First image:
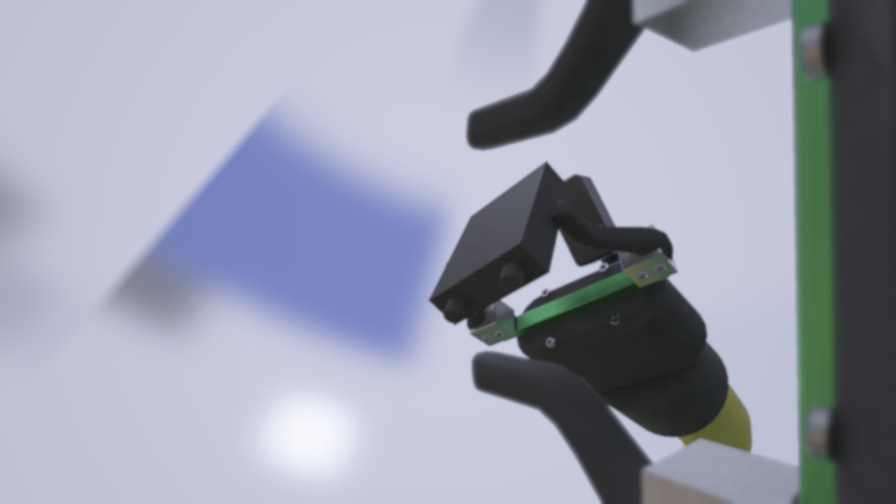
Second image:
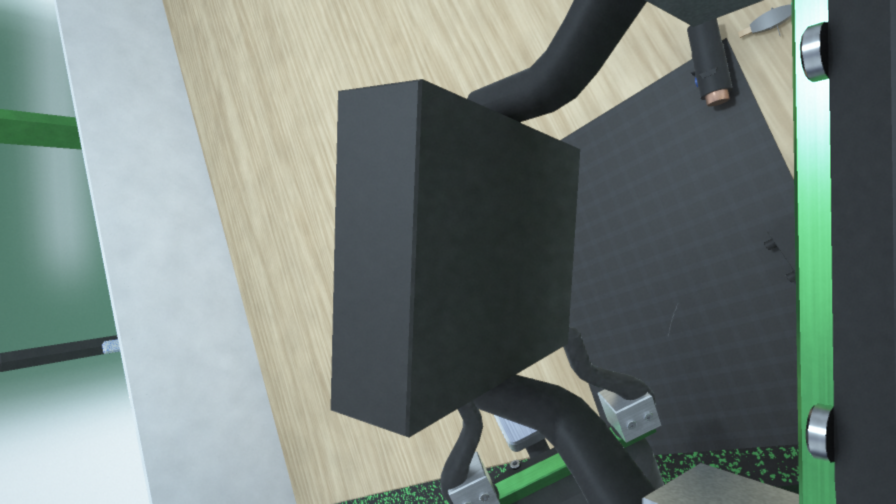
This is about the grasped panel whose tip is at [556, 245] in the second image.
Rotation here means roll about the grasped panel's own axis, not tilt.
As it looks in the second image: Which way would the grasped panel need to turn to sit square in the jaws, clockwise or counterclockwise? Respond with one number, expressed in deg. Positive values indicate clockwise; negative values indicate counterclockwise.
-5
